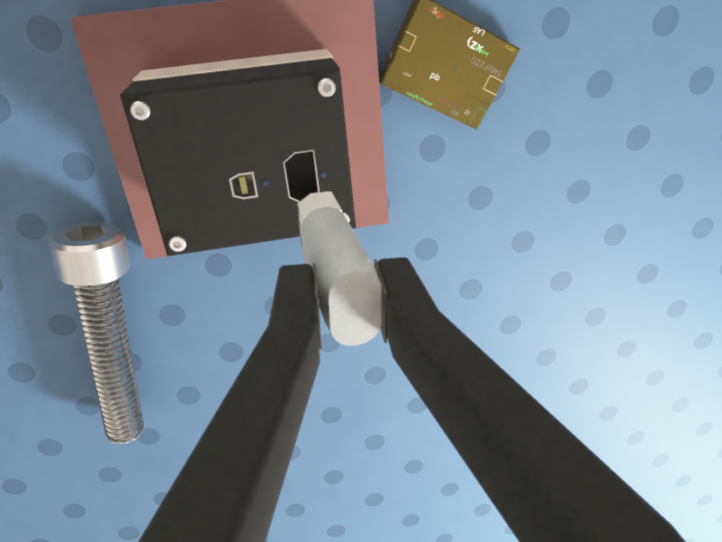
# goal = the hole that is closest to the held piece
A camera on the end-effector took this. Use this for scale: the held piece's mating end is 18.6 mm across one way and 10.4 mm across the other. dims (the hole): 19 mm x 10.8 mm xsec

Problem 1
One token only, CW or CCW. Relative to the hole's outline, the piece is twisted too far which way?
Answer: CW

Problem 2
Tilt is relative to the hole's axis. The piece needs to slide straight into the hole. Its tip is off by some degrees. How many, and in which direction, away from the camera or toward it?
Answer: 1.8 degrees, toward the camera.

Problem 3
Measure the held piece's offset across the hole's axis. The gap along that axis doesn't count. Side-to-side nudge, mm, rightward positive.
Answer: -1.4 mm

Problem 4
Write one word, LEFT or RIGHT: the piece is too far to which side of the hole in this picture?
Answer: RIGHT

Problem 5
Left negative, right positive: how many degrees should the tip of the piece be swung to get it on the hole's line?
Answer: 4.9°

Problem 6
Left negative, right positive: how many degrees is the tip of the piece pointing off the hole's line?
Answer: -4.9°
